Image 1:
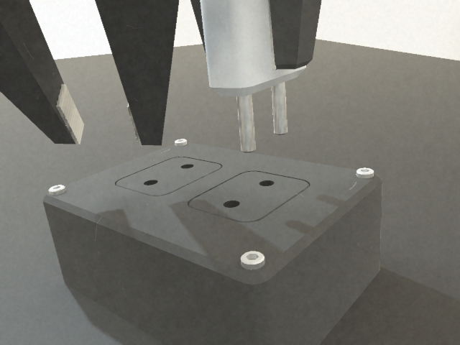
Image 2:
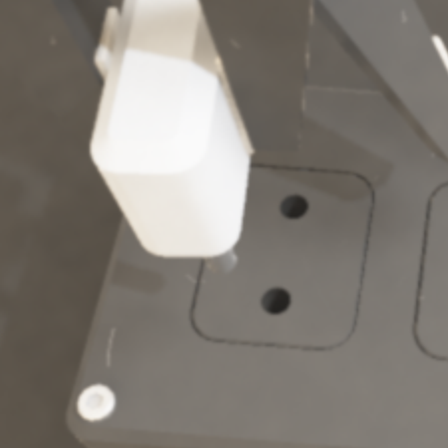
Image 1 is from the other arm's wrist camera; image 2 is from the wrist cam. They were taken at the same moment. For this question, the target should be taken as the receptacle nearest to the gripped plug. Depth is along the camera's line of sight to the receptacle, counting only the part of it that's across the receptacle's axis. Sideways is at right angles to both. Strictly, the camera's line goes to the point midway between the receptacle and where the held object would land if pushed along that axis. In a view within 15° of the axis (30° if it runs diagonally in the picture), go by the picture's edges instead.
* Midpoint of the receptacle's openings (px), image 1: (249, 193)
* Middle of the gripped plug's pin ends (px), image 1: (265, 141)
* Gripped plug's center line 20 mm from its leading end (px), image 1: (261, 76)
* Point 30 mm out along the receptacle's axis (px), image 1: (242, 102)
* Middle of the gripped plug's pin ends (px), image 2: (230, 211)
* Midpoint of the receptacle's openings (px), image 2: (285, 252)
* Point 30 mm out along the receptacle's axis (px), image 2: (257, 163)
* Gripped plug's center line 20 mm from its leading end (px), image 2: (204, 143)
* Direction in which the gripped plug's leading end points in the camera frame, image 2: [-0.03, 0.49, 0.87]
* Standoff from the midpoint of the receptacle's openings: 17.7 mm
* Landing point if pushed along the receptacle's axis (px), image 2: (248, 260)
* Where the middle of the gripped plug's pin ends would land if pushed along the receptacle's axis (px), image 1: (269, 194)
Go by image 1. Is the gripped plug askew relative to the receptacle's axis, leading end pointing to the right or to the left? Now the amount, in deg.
0 degrees
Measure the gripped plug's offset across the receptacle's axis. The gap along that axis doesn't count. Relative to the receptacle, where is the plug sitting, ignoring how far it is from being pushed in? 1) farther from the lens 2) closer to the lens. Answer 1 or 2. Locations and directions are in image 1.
2
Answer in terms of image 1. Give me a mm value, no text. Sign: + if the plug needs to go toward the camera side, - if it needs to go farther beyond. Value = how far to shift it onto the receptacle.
-2.2
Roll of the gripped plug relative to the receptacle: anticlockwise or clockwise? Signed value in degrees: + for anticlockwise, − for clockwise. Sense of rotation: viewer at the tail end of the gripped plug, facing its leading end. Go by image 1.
4
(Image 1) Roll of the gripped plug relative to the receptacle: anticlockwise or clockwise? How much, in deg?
4 degrees anticlockwise
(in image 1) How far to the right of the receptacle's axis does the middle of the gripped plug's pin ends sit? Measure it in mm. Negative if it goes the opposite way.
6.1
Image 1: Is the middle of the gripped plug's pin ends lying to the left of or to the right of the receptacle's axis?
Right
